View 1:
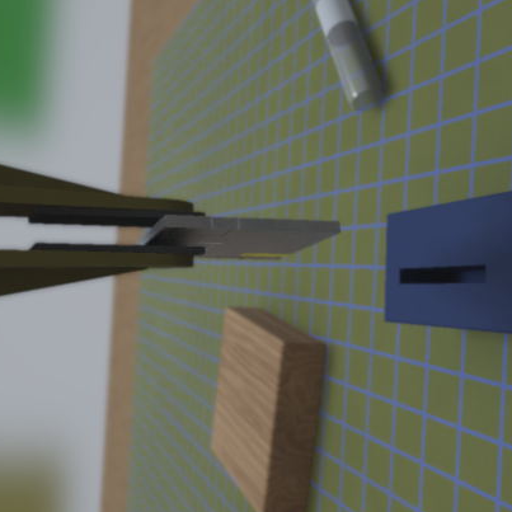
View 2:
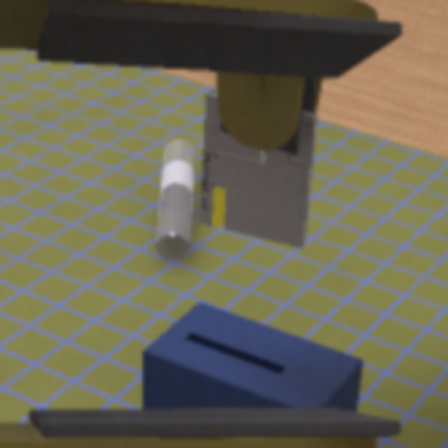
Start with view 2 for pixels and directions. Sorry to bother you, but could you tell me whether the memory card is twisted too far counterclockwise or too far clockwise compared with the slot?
Counterclockwise

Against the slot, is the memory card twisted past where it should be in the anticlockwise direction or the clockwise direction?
anticlockwise

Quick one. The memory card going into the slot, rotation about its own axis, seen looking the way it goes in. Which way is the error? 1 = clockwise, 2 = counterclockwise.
2

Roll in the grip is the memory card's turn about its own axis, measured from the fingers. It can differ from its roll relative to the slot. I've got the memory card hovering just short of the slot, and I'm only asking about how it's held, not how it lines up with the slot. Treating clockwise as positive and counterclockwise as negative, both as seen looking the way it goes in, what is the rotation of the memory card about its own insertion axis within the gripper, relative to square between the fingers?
-9°

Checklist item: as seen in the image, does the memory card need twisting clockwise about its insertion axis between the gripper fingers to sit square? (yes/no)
Yes

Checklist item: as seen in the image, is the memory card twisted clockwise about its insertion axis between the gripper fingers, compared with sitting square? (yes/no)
No

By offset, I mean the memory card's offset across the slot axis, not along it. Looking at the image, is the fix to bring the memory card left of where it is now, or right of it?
The fix is to bring it left.

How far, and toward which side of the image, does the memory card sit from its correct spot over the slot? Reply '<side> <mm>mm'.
right 2.2mm

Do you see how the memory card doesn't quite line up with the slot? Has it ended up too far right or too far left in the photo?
It's ended up too far right.

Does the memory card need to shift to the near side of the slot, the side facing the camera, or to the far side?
near

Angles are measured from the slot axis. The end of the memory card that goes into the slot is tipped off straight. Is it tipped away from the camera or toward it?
away
